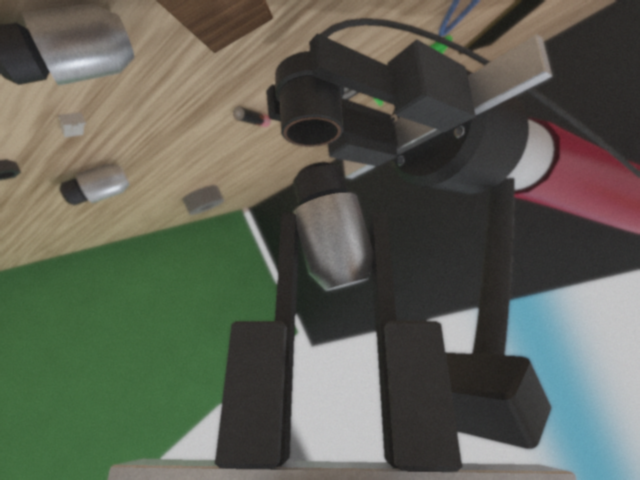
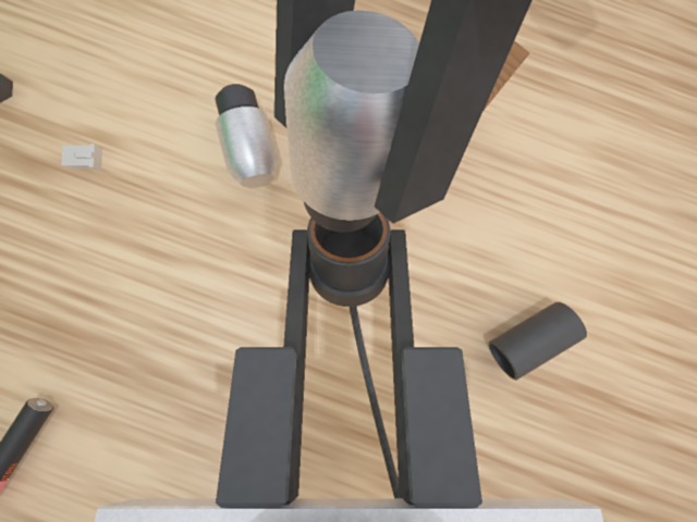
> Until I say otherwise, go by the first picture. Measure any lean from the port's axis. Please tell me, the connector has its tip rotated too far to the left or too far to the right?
Too far to the left.

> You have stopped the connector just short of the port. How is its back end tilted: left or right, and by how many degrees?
Right, 12°

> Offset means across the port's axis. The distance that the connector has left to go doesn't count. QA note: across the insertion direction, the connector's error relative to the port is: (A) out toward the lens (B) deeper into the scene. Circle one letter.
B
